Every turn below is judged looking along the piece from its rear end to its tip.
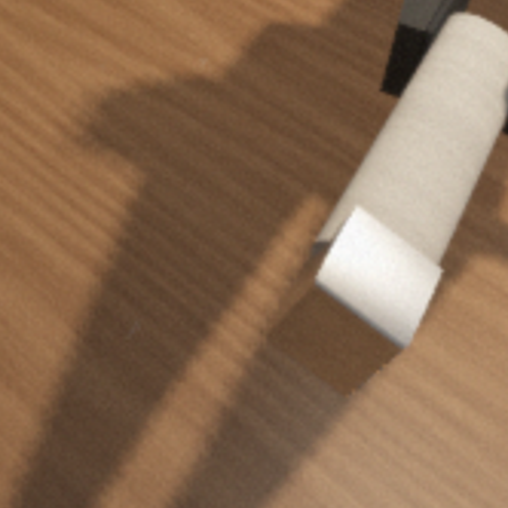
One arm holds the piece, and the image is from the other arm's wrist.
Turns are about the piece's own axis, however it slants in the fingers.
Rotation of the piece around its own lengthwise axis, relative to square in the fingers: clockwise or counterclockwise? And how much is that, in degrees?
21 degrees counterclockwise
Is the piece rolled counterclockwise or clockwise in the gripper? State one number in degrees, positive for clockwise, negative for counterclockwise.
-21
